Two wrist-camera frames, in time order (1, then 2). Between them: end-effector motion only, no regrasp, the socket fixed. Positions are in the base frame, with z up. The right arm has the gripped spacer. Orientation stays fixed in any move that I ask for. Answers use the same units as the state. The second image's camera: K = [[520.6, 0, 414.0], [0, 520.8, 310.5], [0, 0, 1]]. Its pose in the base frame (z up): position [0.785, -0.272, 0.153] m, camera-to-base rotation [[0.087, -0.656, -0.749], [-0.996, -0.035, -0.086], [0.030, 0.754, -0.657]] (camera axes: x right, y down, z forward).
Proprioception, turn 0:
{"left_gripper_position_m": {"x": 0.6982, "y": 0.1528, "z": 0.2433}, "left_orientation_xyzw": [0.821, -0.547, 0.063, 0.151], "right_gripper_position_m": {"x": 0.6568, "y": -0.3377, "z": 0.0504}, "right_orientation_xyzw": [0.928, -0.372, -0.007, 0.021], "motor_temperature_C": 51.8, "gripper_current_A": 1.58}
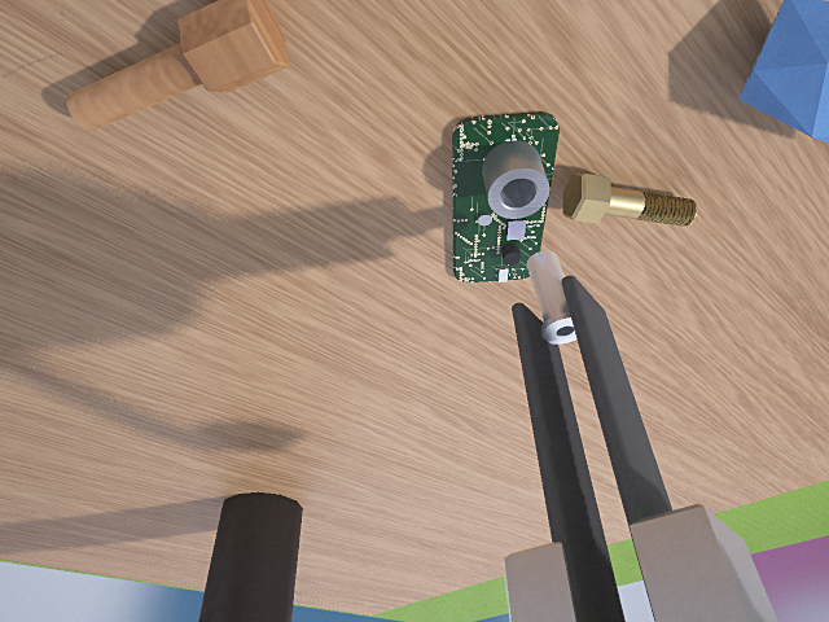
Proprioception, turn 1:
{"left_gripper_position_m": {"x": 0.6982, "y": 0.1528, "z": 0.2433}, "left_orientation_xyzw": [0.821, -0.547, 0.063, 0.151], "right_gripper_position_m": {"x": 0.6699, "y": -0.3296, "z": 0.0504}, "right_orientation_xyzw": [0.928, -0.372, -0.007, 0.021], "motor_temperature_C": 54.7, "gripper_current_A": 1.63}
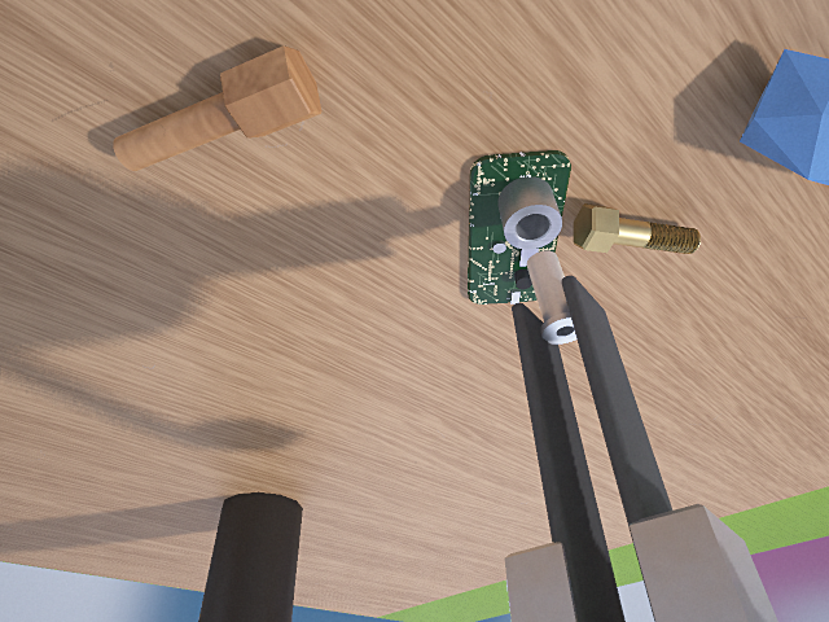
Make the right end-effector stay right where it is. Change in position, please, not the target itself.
{"x": 0.0000, "y": 0.0000, "z": 0.0000}

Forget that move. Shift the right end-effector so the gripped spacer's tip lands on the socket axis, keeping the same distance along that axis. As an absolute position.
{"x": 0.6745, "y": -0.3274, "z": 0.0504}

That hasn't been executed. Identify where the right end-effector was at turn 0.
{"x": 0.6568, "y": -0.3377, "z": 0.0504}
